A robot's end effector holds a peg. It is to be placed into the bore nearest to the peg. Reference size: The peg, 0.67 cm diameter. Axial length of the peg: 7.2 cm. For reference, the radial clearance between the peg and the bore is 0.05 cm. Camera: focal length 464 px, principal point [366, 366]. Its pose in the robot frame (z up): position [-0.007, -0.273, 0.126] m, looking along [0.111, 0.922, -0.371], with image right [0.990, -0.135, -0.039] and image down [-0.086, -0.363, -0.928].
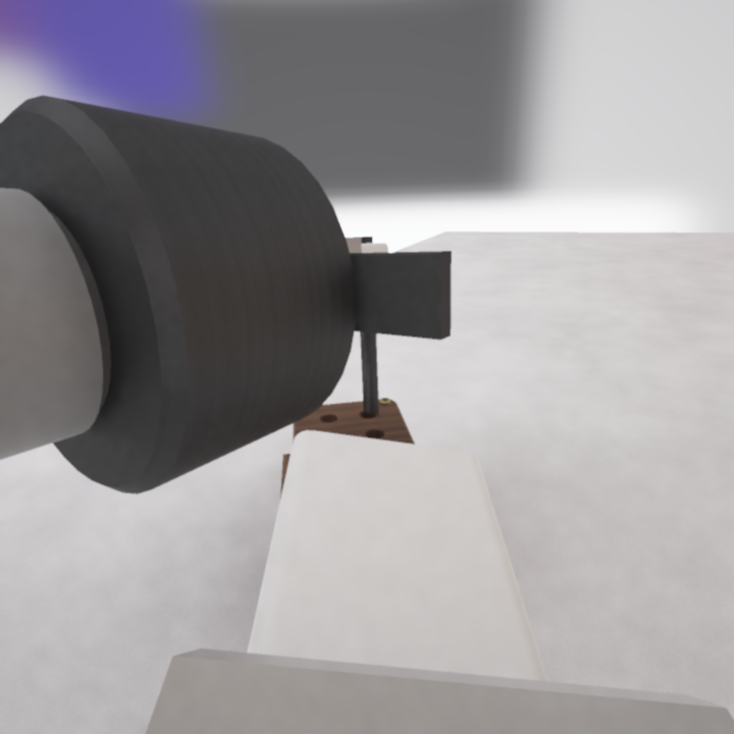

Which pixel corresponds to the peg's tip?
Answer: [371, 410]

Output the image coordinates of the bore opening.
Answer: [368, 413]

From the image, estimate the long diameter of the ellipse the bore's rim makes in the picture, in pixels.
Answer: 18 px

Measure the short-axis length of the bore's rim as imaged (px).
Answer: 8 px

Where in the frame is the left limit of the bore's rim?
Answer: [359, 414]

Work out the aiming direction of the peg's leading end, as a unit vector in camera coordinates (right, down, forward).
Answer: [0.04, 0.96, 0.26]

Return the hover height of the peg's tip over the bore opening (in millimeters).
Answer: 2.1 mm

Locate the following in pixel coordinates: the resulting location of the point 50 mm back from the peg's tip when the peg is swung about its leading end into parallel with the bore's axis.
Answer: [366, 295]

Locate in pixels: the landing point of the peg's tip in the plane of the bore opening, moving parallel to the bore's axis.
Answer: [371, 414]

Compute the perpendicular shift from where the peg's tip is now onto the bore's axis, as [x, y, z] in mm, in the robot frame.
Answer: [-1.1, 0.9, 0.0]

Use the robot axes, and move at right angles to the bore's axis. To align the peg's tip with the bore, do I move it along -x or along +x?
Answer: -x

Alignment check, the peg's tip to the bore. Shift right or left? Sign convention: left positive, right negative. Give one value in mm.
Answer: 1.2

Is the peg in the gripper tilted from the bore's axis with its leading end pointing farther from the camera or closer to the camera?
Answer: closer

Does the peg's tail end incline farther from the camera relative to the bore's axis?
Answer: yes

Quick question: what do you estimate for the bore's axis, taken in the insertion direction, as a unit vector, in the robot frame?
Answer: [0.00, 0.00, -1.00]

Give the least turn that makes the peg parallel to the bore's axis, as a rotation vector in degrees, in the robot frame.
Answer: [6, -1, 0]

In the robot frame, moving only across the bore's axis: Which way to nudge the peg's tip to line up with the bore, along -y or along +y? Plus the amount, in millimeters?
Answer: +y, 0.9 mm
